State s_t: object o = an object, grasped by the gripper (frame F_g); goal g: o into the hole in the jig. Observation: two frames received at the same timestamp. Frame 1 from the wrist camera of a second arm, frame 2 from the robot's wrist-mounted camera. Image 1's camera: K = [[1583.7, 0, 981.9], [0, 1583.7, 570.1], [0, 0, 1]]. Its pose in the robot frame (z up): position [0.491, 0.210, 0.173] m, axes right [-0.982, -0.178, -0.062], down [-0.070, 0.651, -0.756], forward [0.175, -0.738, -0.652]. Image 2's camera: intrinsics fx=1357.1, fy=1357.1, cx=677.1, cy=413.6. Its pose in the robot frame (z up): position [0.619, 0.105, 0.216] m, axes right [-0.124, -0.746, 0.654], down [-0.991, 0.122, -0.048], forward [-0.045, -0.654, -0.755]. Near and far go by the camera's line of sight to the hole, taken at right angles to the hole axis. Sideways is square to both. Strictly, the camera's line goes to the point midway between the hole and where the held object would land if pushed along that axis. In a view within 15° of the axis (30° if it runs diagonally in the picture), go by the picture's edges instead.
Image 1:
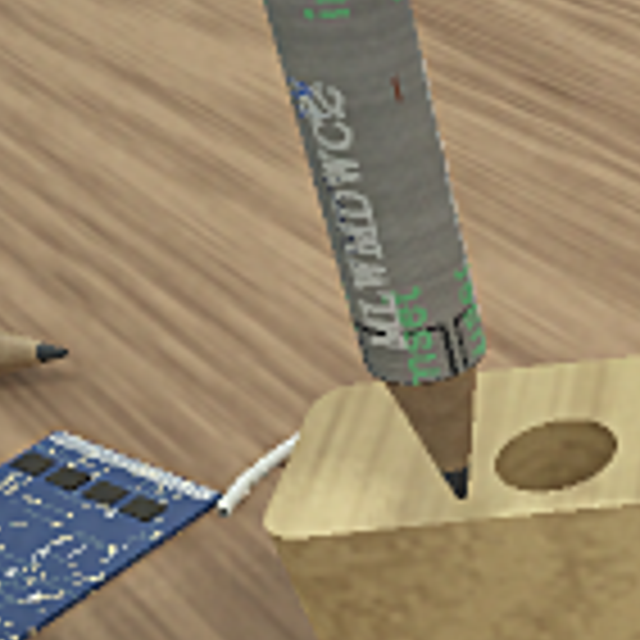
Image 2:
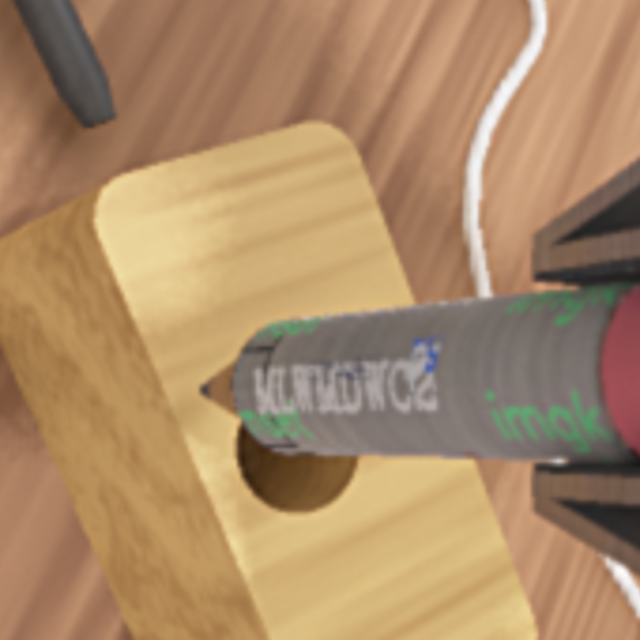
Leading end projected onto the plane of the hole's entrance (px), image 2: (201, 390)
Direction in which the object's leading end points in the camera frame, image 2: [-0.70, 0.01, 0.71]
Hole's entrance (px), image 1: (556, 454)
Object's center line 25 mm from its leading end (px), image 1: (428, 365)
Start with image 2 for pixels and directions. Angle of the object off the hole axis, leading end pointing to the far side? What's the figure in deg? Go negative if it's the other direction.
-4
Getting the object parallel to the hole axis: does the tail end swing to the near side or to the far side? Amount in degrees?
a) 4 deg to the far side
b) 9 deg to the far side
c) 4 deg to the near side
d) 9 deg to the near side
c
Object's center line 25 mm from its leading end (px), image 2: (288, 386)
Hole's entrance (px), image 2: (299, 448)
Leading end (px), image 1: (461, 495)
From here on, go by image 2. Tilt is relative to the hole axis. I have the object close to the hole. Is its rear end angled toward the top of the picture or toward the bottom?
Bottom
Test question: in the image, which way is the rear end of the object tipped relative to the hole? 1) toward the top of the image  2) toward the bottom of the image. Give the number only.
2
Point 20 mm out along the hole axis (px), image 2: (359, 444)
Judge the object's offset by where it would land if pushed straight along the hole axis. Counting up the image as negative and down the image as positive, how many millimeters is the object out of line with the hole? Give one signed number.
-10.4 mm
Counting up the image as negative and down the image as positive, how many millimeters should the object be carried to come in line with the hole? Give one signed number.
+10.4 mm
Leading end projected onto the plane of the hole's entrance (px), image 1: (463, 501)
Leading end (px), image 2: (205, 390)
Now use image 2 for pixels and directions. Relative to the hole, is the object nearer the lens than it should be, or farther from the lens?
Nearer
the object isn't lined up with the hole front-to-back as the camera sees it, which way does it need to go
back, away from the camera
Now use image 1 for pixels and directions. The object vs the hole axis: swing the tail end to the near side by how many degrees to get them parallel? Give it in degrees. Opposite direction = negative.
1
